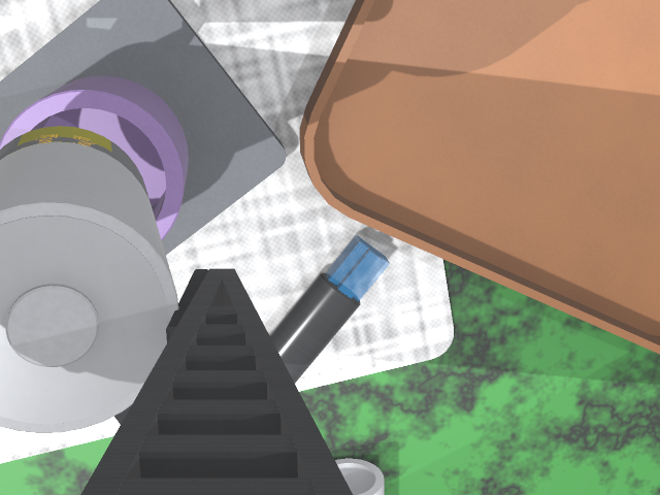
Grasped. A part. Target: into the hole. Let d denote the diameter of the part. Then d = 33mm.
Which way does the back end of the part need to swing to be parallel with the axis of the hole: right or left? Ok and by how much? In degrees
Left, 9°
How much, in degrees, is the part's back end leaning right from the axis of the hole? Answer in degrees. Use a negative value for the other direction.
9
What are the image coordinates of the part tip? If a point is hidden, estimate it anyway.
x=65, y=206
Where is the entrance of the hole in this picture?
x=90, y=182
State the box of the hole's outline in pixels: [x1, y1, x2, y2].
[12, 108, 165, 253]
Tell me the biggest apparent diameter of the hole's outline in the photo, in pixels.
155 px
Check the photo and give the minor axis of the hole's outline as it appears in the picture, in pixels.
142 px
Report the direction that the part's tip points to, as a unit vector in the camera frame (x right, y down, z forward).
[-0.28, -0.30, 0.91]
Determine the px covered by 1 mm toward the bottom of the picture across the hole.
4.3
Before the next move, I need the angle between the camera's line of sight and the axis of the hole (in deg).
16°
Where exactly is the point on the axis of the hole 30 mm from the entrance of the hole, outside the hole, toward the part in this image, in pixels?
x=66, y=218
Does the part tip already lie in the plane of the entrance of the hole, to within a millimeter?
No
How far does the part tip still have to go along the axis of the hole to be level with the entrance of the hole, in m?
0.021 m
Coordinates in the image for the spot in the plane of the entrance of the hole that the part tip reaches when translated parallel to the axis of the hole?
x=82, y=182
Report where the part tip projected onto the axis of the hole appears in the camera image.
x=74, y=206
